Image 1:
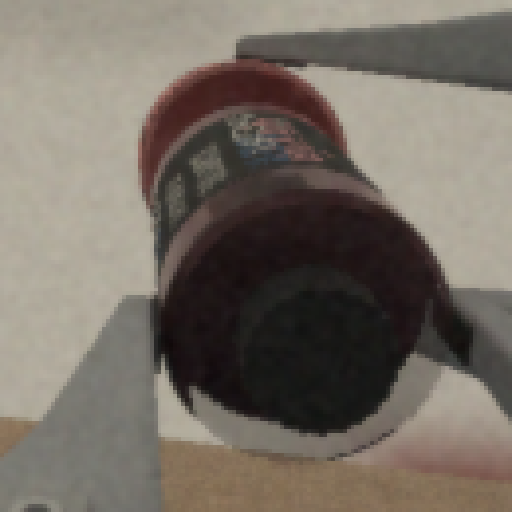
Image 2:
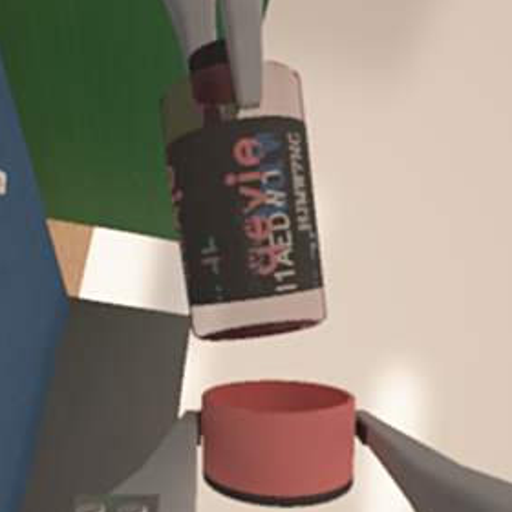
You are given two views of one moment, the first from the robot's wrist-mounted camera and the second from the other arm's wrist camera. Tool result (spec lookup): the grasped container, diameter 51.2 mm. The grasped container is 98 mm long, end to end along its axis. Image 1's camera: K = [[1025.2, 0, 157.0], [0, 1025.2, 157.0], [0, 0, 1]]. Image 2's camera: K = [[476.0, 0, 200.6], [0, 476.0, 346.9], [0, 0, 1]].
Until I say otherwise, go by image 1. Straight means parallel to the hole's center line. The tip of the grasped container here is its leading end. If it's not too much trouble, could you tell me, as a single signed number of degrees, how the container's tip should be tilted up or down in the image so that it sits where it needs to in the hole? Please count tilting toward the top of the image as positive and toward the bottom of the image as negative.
-7.6°

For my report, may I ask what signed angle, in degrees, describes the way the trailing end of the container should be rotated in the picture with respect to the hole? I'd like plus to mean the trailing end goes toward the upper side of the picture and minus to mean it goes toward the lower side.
+7.6°

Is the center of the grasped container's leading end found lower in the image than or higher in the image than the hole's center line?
Lower

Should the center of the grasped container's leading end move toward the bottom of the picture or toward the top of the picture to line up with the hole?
Up

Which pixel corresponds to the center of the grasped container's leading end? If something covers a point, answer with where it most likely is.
[251, 202]

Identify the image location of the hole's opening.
[244, 166]

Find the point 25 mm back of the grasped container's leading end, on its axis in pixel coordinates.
[263, 230]

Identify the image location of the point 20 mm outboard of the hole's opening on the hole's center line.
[253, 174]

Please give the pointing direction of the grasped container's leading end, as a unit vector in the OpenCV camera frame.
[-0.03, -0.22, 0.97]

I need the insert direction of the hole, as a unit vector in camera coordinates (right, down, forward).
[-0.03, -0.09, 1.00]

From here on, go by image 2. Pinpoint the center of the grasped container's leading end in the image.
[259, 329]

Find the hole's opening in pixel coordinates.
[276, 394]

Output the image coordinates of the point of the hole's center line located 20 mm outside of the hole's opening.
[276, 342]

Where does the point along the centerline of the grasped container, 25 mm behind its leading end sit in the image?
[250, 264]

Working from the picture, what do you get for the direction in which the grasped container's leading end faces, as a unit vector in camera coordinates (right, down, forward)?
[0.15, 0.98, 0.14]

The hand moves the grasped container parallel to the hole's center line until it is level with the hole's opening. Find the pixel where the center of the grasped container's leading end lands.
[259, 394]

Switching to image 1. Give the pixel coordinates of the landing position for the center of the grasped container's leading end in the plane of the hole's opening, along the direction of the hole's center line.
[240, 190]
